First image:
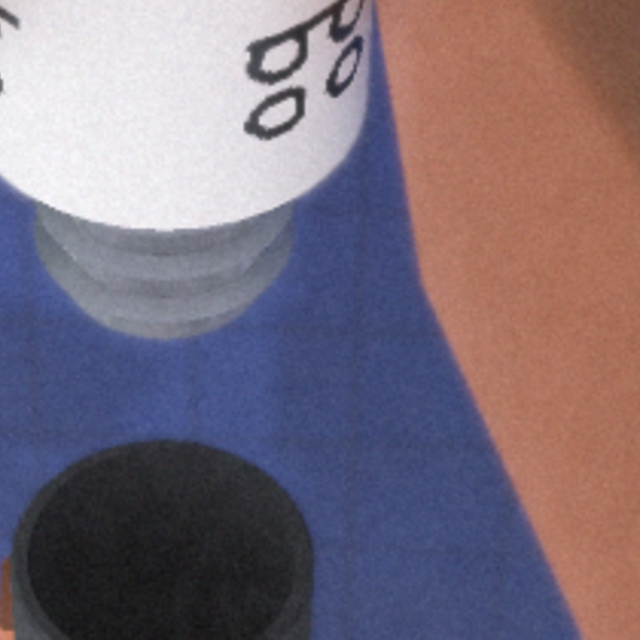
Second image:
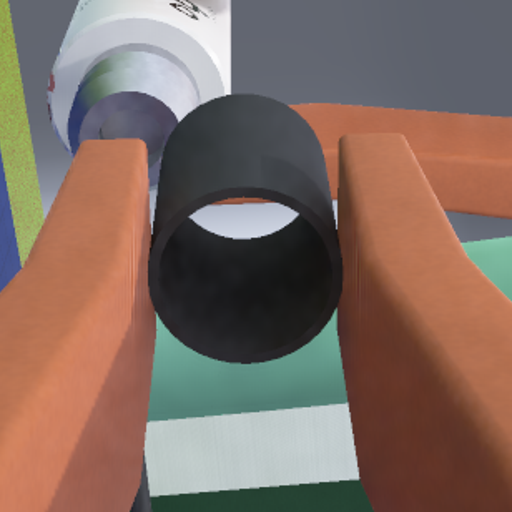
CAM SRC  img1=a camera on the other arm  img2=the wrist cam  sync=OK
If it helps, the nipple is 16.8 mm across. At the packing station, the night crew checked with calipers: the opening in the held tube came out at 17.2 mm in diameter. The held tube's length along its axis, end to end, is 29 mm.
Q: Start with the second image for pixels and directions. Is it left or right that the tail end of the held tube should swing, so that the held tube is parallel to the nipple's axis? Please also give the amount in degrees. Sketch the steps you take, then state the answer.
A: Leading end at (243, 171)
20 mm back along its center line: (244, 241)
If it were straight, that would be at (244, 241)
The difference has a component of 0.0 px left
At about 9.55 px/mm, that's 0.0 / 9.55 = 0.0 mm
Its tail end leans asin(0.0 / 20) = 0° that way
So: 0 degrees
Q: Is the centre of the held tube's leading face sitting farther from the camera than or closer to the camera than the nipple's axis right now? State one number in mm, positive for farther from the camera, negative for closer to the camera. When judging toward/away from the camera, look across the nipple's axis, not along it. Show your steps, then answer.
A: The second image: leading end at (243, 171), nipple at (131, 141)
The first image: leading end at (162, 554), nipple at (164, 264)
Let g be the gap along the axis, d the offset away from the second image's camera, and s the offset to the right in the second image
s ≈ 13.8 mm
In the second image it looks 1.0 mm out along the axis: 0.35 g + 0.93 d - 0.11 s = 1.0
In the first image it looks 18.2 mm out along the axis: 0.7 g - 0.08 d + 0.71 s = 18.2
Solving: g = 11.8 mm, d = -1.7 mm
So: -1.7
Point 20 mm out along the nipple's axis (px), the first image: (164, 467)
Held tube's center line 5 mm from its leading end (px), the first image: (162, 603)
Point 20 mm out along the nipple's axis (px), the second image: (119, 202)
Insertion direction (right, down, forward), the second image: [0.00, -0.44, 0.90]
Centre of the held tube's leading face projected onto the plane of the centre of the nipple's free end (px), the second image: (242, 137)
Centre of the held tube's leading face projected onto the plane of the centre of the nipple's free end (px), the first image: (162, 429)
